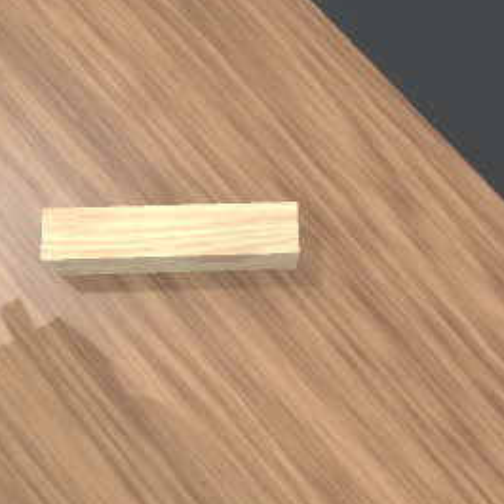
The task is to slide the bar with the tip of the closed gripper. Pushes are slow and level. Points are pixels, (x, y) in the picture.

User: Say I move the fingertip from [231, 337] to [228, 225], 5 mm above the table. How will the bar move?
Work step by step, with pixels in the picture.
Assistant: In the picture, it goes mostly up.
The center of mass is at [173, 239]. Projected to the push's height, it's at [176, 245].
The push's line passes right of the center of mass.
Pushing up, right of the center of mass, turns it counterclockwise.
Answer: It slides, and turns counterclockwise by about 35° (seen from above).
